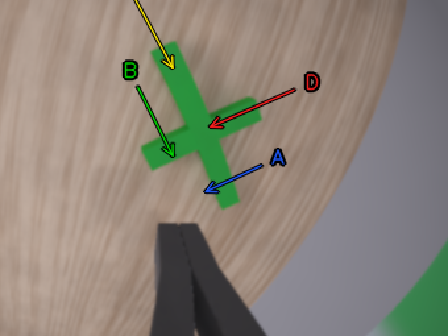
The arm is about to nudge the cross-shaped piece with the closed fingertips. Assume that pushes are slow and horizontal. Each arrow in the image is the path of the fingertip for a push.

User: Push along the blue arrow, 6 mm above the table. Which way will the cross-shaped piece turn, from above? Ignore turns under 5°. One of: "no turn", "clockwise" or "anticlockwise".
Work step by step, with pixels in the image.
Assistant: The push goes from (261, 165) to (205, 191).
In the image, it goes mostly left.
The center of mass is at (202, 132).
The push's line passes below the center of mass.
Pushing left, below the center of mass, turns it clockwise.
Answer: clockwise
